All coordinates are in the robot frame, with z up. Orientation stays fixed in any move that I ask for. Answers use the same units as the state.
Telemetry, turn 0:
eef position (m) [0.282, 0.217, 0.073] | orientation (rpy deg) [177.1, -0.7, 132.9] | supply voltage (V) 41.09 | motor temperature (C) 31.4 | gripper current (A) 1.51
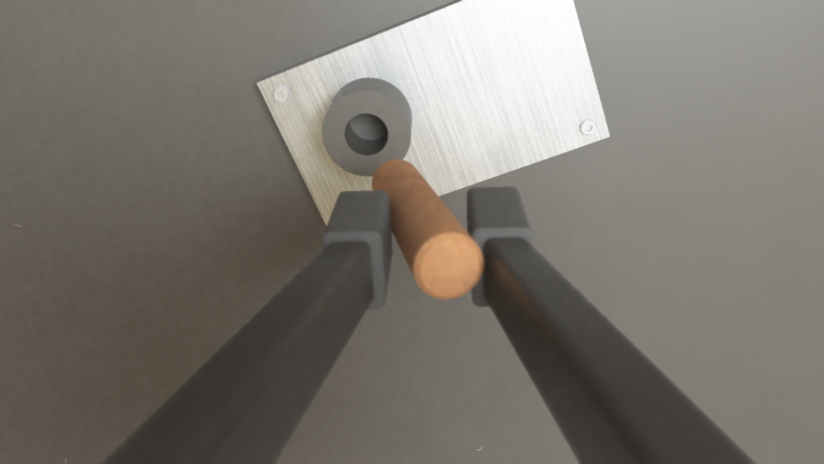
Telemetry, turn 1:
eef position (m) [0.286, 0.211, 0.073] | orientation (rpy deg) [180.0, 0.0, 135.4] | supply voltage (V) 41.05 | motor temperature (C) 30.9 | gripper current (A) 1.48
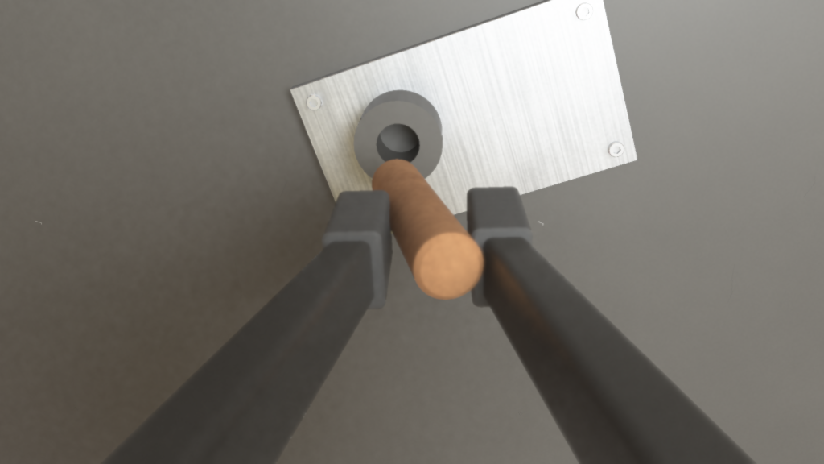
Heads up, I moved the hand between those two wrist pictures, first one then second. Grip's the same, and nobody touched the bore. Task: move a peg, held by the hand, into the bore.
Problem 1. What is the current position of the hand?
[0.286, 0.211, 0.073]
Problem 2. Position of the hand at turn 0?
[0.282, 0.217, 0.073]
